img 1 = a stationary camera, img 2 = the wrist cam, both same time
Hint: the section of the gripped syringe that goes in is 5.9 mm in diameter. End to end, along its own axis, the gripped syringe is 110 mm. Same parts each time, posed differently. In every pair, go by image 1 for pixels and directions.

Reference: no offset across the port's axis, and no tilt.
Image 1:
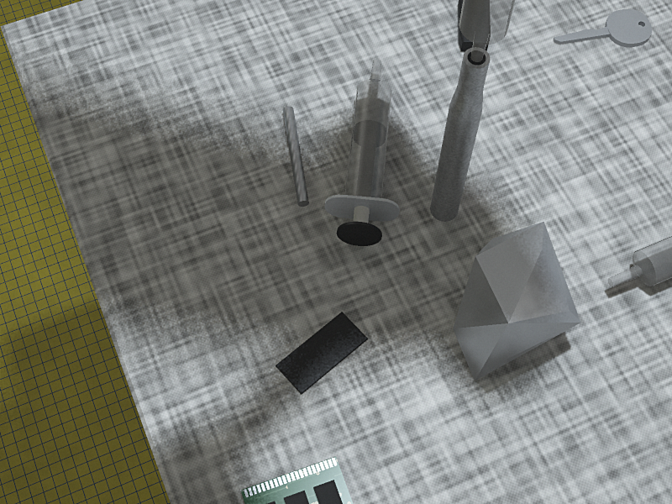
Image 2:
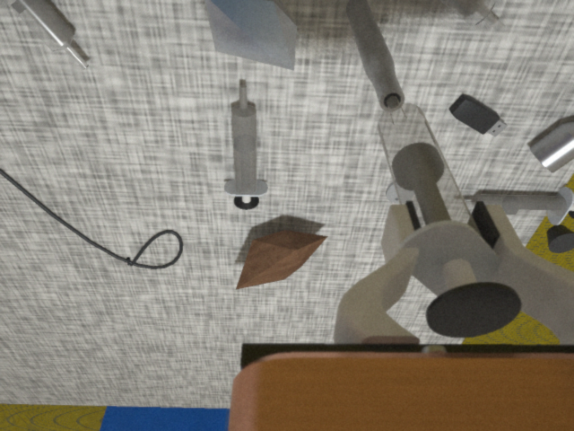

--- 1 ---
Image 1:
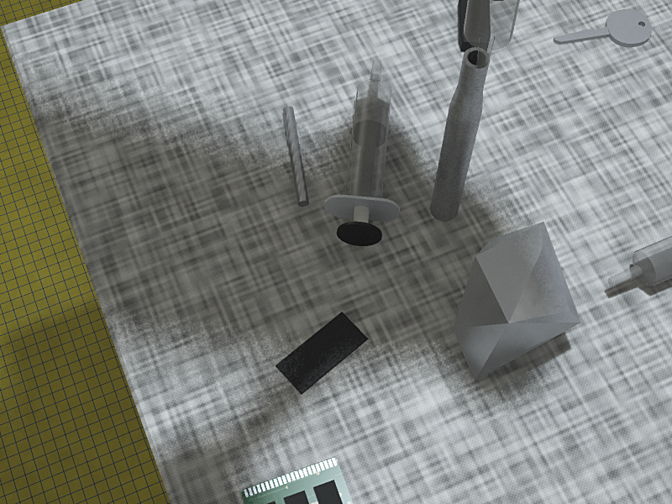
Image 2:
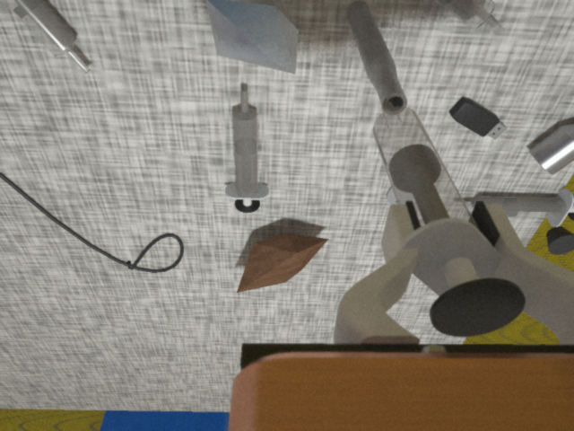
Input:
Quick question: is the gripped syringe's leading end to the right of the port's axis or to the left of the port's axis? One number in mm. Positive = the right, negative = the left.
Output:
+3

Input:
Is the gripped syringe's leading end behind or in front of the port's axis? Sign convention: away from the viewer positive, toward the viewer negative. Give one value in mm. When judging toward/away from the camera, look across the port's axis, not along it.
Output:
-3
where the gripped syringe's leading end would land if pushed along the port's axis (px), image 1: (482, 64)
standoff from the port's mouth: 0 mm

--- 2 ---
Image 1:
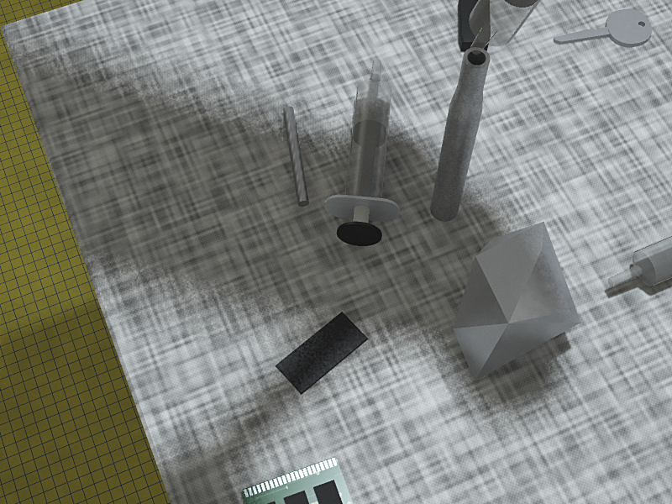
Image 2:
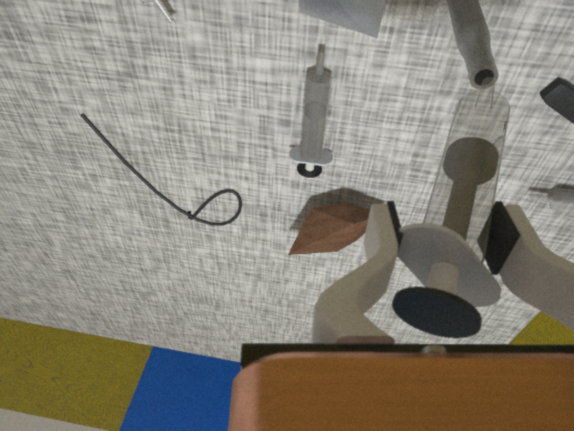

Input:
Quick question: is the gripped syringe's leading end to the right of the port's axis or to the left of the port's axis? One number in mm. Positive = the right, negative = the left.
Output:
-1

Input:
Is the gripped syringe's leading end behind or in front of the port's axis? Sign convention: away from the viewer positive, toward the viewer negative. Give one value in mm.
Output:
+1
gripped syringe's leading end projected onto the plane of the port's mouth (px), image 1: (474, 56)
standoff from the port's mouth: 4 mm
